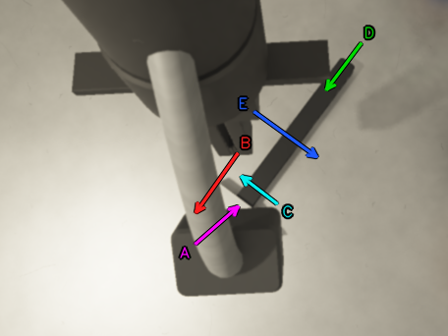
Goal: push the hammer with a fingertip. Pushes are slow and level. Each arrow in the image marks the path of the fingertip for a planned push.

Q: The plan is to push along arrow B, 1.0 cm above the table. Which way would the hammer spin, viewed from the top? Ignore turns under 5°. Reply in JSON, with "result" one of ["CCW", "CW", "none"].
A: {"result": "CCW"}
